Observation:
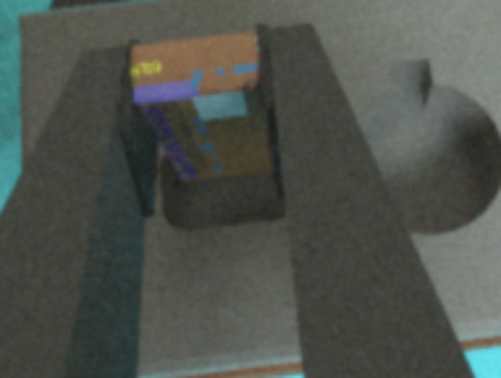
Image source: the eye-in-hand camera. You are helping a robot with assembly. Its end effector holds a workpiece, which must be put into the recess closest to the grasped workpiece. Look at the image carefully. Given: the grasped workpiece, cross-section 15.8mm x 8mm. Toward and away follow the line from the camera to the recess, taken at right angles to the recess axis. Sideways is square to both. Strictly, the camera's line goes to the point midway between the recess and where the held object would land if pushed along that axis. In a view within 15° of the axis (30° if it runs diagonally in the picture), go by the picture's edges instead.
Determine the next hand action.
It's lined up and straight, so guide it straight in.
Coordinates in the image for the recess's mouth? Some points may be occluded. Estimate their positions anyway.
(227, 180)
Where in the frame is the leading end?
(227, 153)
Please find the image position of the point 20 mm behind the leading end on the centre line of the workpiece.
(213, 114)
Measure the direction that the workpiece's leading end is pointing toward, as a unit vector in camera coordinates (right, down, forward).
[0.02, 0.33, 0.94]
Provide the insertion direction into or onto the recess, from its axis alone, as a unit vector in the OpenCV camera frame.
[0.02, 0.33, 0.94]
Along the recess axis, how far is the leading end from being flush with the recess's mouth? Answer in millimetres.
8.2 mm
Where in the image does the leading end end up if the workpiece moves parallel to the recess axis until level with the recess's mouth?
(232, 166)
